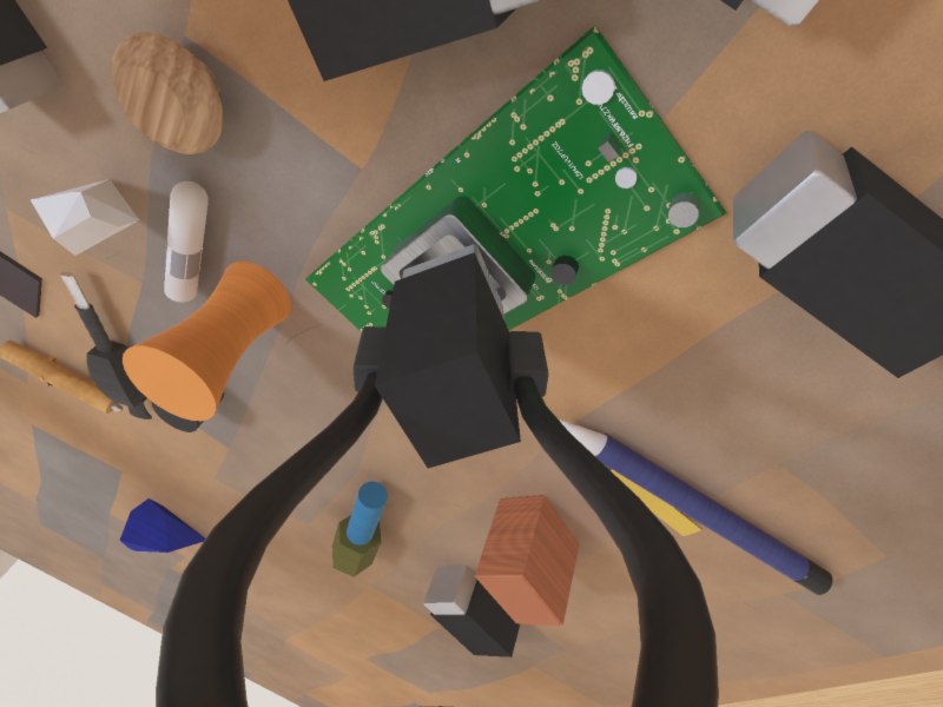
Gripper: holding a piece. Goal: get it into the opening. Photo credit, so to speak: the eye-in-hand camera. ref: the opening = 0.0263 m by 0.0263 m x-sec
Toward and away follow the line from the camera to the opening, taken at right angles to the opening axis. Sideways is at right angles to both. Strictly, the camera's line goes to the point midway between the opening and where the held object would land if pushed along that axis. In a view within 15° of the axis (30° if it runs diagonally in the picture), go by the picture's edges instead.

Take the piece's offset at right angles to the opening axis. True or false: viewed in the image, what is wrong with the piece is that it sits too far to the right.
True
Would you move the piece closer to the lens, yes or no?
No
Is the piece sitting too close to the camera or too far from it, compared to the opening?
Too close
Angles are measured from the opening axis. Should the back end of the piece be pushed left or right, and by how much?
Left, 13°
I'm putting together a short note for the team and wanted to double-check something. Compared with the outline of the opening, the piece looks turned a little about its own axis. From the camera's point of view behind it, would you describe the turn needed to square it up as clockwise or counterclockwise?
Counterclockwise
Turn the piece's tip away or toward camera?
toward
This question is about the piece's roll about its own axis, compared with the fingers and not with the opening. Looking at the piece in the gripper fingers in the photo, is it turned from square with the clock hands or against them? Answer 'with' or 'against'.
against
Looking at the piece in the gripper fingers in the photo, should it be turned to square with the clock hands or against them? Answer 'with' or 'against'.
with
